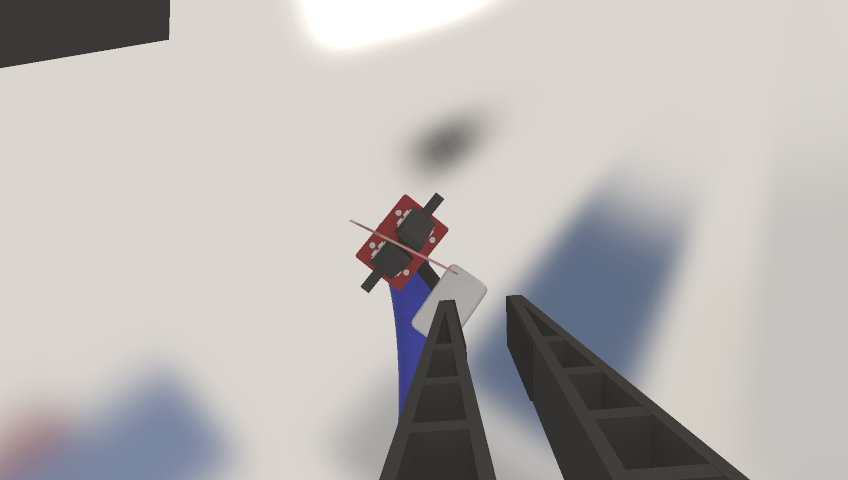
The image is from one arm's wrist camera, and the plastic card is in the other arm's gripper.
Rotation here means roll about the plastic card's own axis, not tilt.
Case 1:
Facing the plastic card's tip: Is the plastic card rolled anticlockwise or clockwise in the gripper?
Anticlockwise

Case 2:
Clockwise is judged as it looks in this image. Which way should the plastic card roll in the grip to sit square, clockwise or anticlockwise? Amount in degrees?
Clockwise, 12 deg

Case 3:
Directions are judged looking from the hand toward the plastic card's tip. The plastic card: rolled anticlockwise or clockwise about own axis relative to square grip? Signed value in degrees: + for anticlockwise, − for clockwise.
-12
